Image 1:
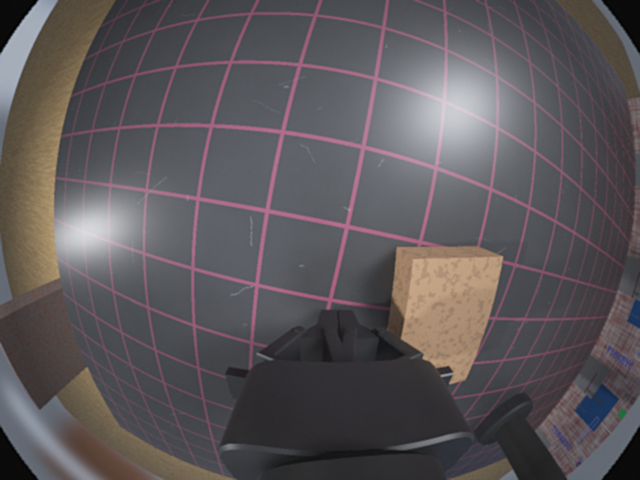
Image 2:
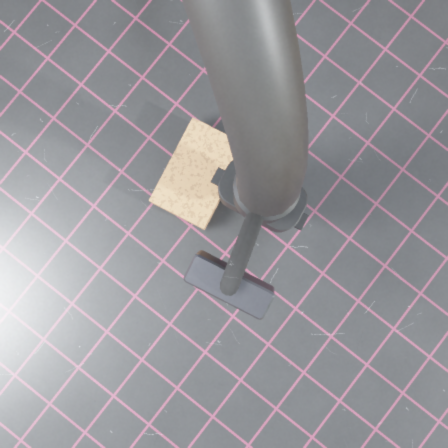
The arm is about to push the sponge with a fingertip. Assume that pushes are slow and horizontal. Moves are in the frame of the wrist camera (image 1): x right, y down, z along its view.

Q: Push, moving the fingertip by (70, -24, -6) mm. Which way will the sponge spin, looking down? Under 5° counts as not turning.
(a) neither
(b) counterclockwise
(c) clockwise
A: c
